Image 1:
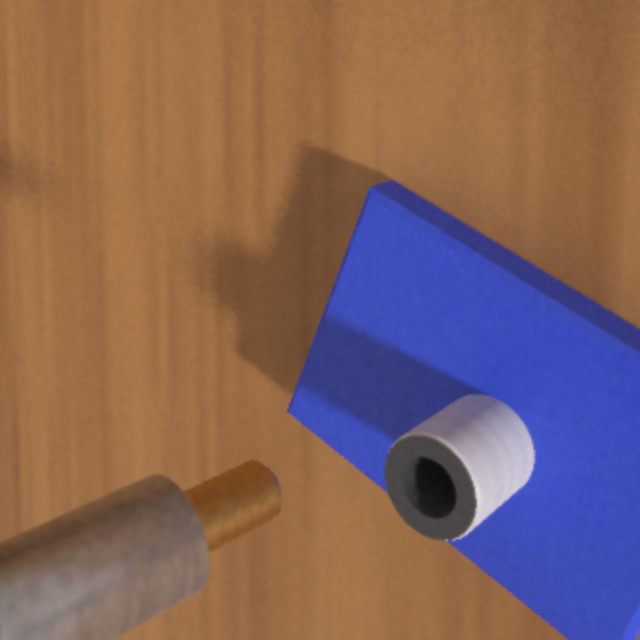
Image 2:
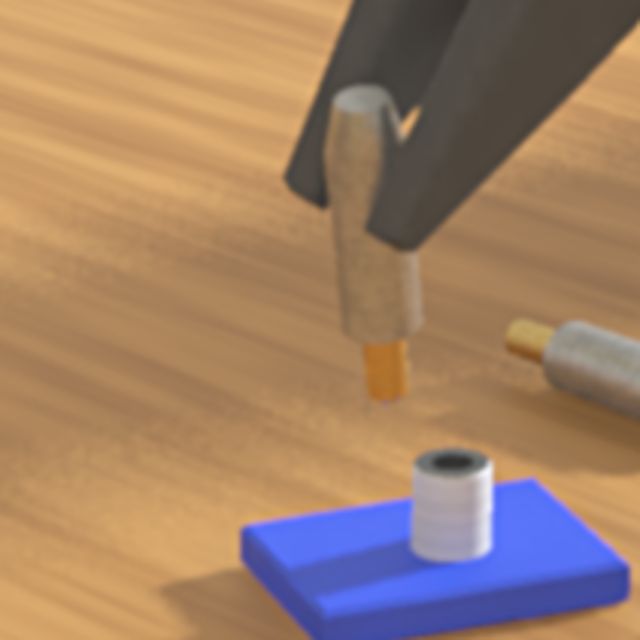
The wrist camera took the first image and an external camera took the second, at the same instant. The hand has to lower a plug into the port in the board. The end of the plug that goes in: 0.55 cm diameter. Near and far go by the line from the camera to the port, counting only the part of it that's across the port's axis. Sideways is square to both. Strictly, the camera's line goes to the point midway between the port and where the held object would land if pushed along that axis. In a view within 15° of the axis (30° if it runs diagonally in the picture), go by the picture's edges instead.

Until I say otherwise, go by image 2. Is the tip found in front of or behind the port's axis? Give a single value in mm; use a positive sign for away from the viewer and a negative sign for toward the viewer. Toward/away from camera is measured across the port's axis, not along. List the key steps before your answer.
Image 2: tip at (388,396), port at (452,462)
Image 1: tip at (267,486), port at (429,487)
Let g be the gap along the axis, d the offset away from image 2's camera, and s the offset to the right in image 2
s ≈ -8.4 mm
In image 2 it looks 8.6 mm out along the axis: 0.92 g + 0.39 d = 8.6
In image 1 it looks 12.1 mm out along the axis: 0.62 g - 0.78 d = 12.1
Solving: g = 11.9 mm, d = -6.0 mm
Final answer: -6.0
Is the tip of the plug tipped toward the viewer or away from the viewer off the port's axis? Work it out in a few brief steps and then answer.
If it were straight, the plug would be seen about 68° from end-on
It's seen about 58° from end-on
Its tail end leans 68 - 58 = 10° toward the viewer, so its tip points away from the viewer
Final answer: Away
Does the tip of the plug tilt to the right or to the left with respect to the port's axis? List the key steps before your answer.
Tip at (388,396)
30 mm back along its center line: (370,193)
If it were straight, that would be at (391,175)
The difference has a component of 21.1 px to the left
At about 8.05 px/mm, that's 21.1 / 8.05 = 2.6 mm
Its tail end leans asin(2.6 / 30) = 5° that way, so its tip points to the right
Final answer: Right
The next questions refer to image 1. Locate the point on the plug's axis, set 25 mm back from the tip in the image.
(27,606)
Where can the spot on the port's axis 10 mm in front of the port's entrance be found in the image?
(372,530)
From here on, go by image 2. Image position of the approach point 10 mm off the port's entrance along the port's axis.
(453,391)
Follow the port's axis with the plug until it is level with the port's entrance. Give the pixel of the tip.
(387,480)
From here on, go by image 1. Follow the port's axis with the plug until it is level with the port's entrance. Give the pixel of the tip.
(340,442)
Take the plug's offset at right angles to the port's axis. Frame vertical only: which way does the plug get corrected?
Toward the bottom
